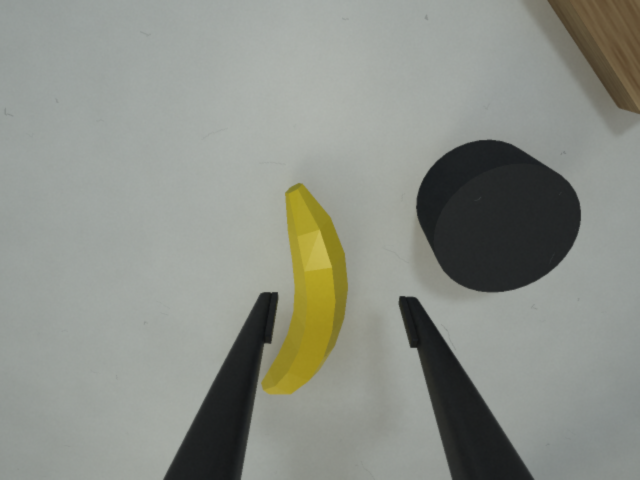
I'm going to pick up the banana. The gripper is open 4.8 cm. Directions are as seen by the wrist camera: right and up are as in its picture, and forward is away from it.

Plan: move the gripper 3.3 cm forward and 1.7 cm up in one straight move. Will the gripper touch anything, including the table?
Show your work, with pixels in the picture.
Path of the gripper's tip: (338, 297) to (335, 251)
Height above the table: 6.7 cm to 3.0 cm
Nothing is in the way.
Answer: No
